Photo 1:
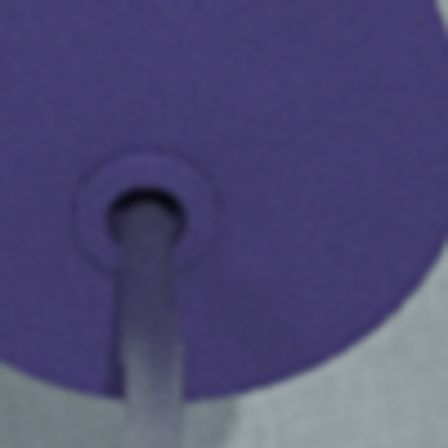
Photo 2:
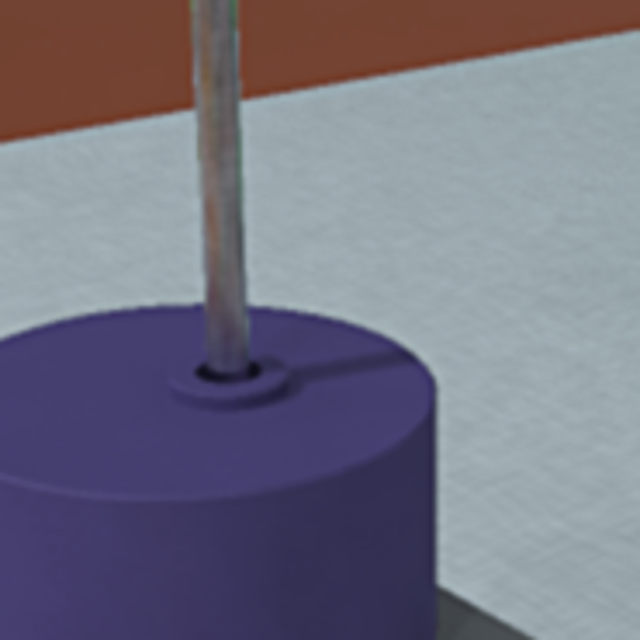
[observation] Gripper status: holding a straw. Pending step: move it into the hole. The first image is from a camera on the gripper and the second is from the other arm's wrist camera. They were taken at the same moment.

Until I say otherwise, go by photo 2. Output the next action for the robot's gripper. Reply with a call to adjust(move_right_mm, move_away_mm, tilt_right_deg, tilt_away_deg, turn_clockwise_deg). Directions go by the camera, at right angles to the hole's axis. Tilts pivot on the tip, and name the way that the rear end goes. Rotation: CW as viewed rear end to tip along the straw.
adjust(0.0, 0.0, 0, 0, 0)
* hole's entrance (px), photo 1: [146, 220]
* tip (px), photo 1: [146, 225]
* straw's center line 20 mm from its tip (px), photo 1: [151, 339]
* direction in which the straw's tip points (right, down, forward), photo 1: [0.01, -0.51, 0.86]
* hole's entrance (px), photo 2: [228, 371]
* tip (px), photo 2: [228, 364]
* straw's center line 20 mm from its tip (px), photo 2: [222, 218]
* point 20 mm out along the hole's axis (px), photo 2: [223, 225]
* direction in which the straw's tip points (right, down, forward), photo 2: [-0.05, 0.91, 0.41]
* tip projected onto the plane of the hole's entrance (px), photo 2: [228, 371]
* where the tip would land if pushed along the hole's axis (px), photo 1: [146, 220]
